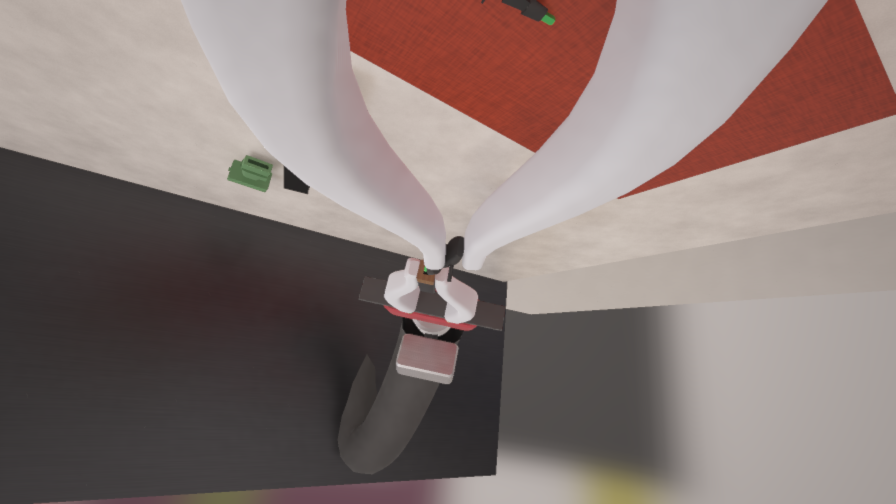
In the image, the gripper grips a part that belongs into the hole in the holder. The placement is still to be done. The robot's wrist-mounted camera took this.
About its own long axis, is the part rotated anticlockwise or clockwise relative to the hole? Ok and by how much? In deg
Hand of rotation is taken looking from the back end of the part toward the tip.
Unclear from this view: somewhere between 2° clockwise and 28° anticlockwise. I'd look again from closer, or from another side.

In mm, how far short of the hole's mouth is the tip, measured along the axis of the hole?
Hard to tell from nearly end-on: about 7 to 28 mm. A side view would help.
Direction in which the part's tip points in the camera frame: [-0.28, 0.21, 0.94]
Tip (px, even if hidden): [427, 267]
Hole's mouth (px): [426, 270]
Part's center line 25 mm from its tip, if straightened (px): [425, 253]
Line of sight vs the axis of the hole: 13°

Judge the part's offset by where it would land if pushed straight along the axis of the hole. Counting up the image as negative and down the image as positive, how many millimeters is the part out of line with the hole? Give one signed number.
+2.9 mm

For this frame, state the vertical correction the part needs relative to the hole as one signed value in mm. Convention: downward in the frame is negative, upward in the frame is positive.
+2.9 mm
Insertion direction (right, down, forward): [-0.02, 0.30, 0.95]
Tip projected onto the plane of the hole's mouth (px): [428, 276]

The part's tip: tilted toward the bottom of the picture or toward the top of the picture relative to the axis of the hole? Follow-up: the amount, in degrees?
Up, 5°

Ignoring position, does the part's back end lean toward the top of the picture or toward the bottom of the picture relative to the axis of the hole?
Down

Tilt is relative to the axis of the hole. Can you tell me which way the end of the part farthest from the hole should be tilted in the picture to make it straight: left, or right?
Left

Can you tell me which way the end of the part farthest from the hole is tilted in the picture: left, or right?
Right

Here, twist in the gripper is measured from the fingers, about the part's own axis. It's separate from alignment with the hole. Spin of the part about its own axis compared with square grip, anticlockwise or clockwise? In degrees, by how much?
Can't tell exactly from this view: probably between 22° clockwise and 8° anticlockwise. I'd look again from closer, or from another side.
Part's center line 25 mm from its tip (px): [441, 259]
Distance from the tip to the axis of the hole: 3.1 mm
